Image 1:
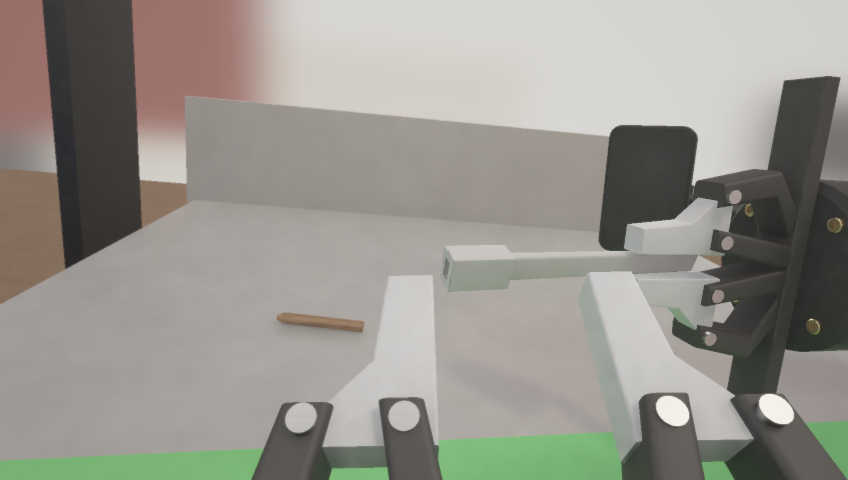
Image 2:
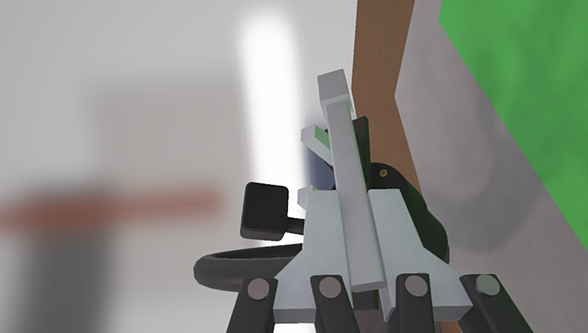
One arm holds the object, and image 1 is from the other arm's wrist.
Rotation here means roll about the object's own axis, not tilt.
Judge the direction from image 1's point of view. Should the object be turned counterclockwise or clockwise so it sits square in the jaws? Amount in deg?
17° counterclockwise
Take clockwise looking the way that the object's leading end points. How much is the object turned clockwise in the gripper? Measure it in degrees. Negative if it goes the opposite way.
-17
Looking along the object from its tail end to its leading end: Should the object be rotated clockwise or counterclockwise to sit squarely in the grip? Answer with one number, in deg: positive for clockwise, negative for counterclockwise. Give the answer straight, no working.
+17
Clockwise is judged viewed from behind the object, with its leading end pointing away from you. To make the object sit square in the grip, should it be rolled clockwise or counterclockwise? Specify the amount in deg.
17° clockwise
